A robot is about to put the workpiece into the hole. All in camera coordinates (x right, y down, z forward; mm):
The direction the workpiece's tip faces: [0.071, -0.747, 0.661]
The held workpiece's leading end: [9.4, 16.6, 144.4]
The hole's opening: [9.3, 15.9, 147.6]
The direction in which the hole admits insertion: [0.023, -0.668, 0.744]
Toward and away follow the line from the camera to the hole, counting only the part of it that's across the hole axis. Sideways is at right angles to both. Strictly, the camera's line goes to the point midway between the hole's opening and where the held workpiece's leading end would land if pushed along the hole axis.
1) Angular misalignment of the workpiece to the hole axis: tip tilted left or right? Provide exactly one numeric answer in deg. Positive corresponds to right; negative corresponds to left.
3.2
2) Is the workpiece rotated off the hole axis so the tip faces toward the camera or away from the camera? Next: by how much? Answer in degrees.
Toward, 6.4 degrees
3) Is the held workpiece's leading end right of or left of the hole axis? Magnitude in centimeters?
Right, 0.03 cm
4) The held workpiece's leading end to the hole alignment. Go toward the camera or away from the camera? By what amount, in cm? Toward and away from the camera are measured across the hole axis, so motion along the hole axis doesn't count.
Away, 0.16 cm
